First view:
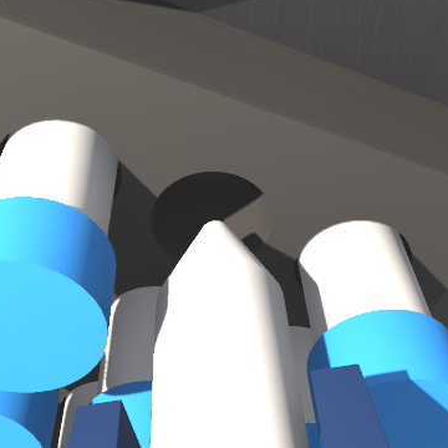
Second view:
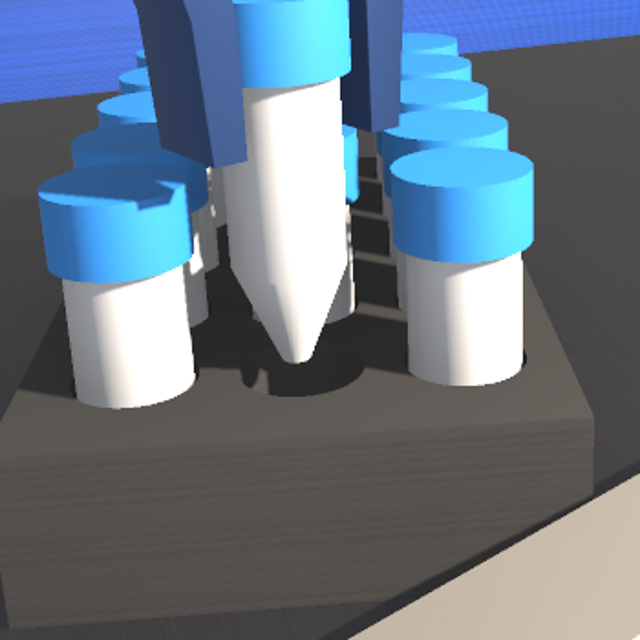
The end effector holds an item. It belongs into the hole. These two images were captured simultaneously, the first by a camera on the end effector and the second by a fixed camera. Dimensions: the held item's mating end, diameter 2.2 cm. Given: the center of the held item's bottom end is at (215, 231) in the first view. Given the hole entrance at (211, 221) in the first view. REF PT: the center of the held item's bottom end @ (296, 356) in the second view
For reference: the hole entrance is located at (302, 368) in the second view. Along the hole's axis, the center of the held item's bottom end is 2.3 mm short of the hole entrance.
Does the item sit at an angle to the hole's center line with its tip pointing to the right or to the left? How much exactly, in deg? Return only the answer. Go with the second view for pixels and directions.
right, 0.2°
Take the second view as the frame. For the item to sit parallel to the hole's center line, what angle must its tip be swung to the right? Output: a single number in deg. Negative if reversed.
-0.2
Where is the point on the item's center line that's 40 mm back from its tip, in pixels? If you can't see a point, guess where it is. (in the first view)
(226, 408)
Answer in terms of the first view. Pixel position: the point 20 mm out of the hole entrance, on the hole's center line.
(215, 294)
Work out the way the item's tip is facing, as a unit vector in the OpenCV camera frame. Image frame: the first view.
[0.00, -0.50, 0.87]
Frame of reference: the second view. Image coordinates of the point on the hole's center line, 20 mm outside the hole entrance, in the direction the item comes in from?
(295, 271)
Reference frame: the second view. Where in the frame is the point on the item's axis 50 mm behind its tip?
(279, 102)
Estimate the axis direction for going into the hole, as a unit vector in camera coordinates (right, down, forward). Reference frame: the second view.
[0.02, 0.95, 0.31]
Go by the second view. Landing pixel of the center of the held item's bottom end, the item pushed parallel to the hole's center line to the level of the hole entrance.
(297, 367)
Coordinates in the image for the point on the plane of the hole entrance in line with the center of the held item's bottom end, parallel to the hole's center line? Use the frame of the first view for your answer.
(215, 224)
